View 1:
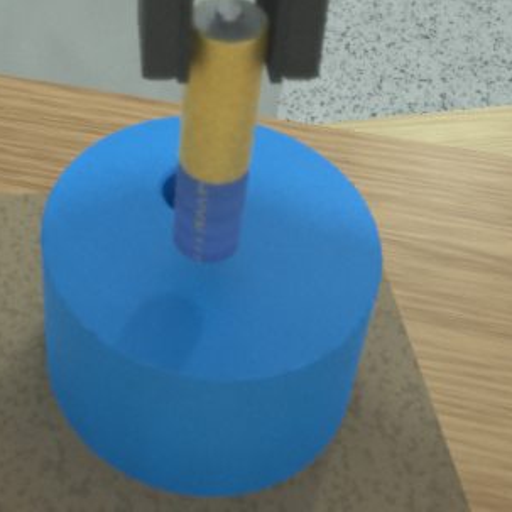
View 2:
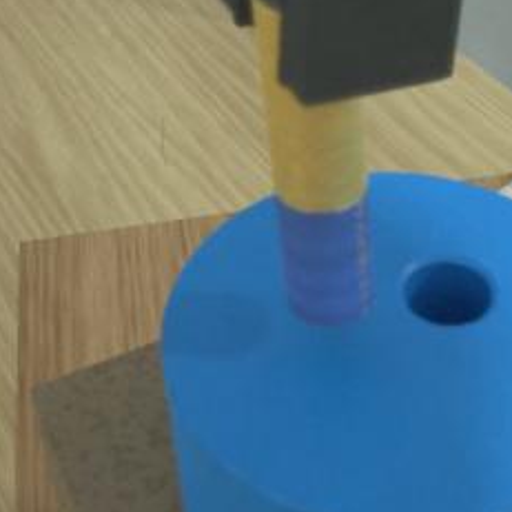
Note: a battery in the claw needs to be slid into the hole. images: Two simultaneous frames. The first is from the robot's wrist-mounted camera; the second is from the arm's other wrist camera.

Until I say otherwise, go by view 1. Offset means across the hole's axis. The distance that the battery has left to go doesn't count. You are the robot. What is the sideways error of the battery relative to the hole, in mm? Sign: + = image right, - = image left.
+3 mm
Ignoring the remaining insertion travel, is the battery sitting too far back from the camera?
No.
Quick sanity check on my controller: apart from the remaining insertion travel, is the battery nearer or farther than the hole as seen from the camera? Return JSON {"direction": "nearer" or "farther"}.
{"direction": "nearer"}
